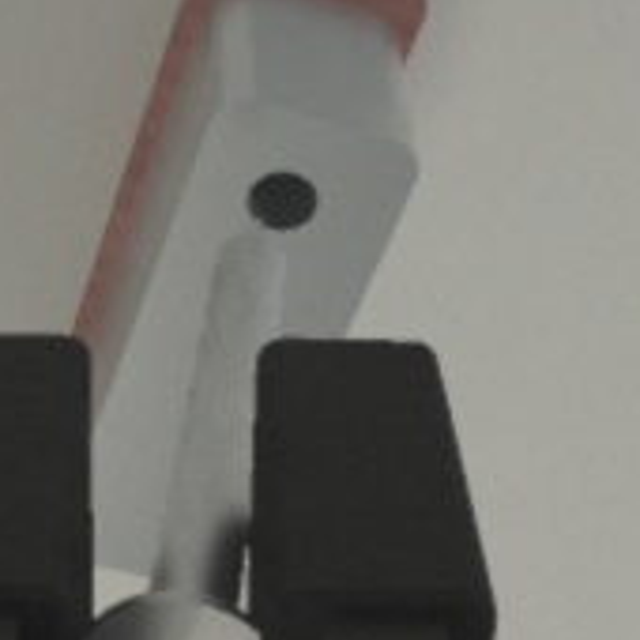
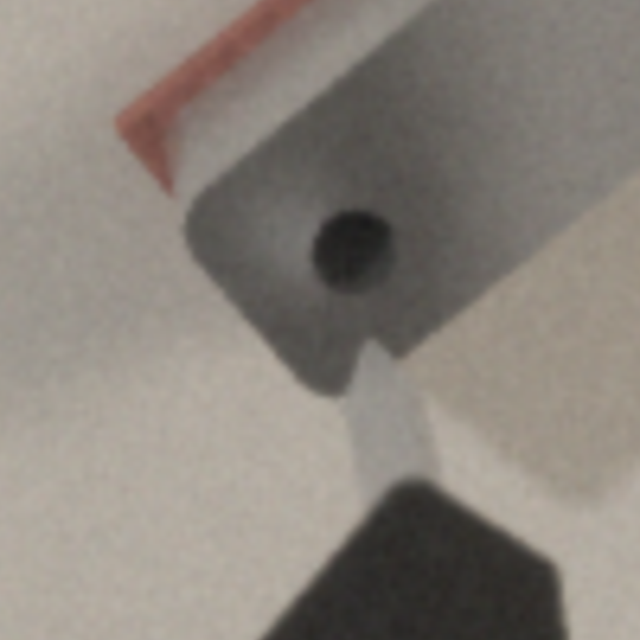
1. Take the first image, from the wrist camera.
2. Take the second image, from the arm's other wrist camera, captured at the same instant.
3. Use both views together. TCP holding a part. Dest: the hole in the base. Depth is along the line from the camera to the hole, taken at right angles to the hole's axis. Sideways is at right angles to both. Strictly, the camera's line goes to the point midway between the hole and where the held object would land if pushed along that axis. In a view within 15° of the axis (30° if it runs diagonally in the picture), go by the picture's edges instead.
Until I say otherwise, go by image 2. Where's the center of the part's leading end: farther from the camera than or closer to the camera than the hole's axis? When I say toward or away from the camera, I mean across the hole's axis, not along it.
farther

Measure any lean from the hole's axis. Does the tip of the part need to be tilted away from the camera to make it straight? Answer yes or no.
yes

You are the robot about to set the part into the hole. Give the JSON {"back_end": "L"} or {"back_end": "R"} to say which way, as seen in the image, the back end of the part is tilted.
{"back_end": "L"}

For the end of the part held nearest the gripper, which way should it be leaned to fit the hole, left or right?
right

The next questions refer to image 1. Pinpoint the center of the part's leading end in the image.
[257, 223]

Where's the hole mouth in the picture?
[282, 201]

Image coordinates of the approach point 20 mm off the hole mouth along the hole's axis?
[291, 348]

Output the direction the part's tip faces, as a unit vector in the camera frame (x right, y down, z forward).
[0.08, -0.55, 0.83]

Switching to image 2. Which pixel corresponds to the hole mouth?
[354, 253]

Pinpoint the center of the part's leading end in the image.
[371, 345]

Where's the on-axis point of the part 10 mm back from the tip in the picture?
[388, 425]

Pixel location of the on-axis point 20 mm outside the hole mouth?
[394, 347]

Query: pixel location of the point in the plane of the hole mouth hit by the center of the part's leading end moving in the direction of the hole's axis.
[356, 308]

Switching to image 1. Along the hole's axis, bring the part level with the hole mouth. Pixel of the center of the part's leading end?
[255, 169]

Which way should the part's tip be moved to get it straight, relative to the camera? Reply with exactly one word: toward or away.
toward

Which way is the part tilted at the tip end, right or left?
Right

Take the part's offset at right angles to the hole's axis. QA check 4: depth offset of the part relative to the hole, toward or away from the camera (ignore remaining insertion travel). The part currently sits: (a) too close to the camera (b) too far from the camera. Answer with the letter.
a

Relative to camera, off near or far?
Near
